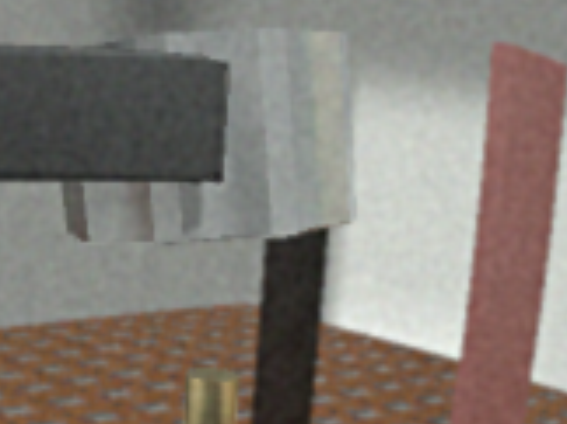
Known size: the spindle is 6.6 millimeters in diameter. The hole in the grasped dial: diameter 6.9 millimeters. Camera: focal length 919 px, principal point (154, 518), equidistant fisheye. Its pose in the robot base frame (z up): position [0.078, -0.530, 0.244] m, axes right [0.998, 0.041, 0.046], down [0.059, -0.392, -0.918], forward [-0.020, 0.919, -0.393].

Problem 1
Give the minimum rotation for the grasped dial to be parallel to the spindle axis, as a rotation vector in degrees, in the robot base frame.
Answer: [-3, 8, 0]

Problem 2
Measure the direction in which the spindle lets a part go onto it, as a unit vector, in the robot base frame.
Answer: [0.00, -0.01, -1.00]

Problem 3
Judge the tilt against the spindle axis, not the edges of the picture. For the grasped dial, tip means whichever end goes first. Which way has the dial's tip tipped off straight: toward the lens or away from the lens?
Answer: Away from the lens, by 3°.

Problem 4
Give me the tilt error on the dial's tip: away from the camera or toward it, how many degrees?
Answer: Away from the camera, 3°

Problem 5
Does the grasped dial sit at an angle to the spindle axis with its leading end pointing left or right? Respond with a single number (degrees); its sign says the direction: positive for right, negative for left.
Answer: +8

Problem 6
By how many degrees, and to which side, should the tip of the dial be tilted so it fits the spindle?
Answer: 8° to the left

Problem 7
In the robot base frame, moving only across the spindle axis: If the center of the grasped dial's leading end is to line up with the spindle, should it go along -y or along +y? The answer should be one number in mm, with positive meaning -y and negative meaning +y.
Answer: -0.4

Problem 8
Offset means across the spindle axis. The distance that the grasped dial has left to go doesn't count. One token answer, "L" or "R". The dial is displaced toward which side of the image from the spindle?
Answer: L

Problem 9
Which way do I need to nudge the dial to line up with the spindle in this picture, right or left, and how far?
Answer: Right, 1.3 mm

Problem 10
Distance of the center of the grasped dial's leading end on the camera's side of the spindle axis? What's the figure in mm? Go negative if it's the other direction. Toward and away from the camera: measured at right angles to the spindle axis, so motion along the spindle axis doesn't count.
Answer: +0.4

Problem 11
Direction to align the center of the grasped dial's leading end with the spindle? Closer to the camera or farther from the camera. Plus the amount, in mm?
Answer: Farther, 0.4 mm
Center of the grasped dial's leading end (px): (212, 222)
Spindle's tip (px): (213, 374)
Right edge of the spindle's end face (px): (240, 376)
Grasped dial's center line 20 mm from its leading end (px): (198, 54)
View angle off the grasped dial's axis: 83°
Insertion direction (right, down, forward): [-0.05, 0.92, 0.38]
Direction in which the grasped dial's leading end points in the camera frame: [0.09, 0.90, 0.42]
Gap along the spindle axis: 18.6 mm
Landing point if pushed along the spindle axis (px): (202, 374)
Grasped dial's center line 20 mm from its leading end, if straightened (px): (221, 55)
